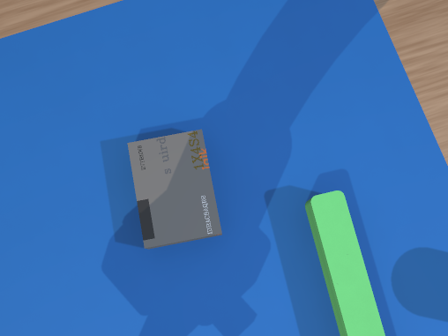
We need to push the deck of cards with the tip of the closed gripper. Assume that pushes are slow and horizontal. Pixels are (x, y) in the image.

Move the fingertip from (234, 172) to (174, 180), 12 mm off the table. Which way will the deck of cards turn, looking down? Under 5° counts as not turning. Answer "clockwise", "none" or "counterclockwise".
counterclockwise
